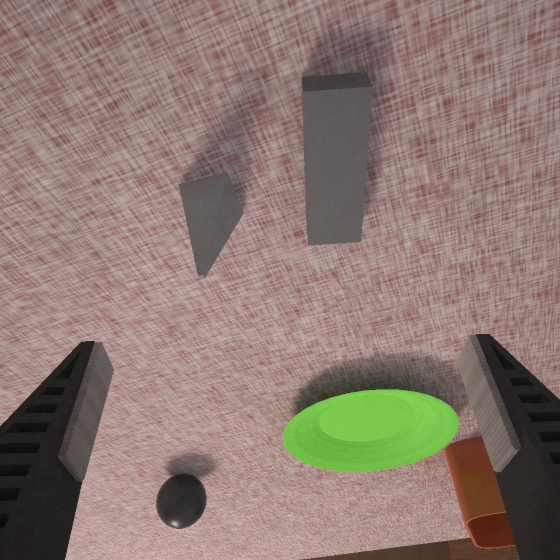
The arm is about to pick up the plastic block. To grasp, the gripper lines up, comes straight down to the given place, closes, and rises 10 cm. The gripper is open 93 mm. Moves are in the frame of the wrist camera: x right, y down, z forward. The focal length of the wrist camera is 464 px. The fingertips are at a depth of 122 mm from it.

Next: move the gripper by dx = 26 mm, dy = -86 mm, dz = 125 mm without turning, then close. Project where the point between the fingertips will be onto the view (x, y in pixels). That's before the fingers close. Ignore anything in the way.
[331, 154]

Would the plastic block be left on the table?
No.
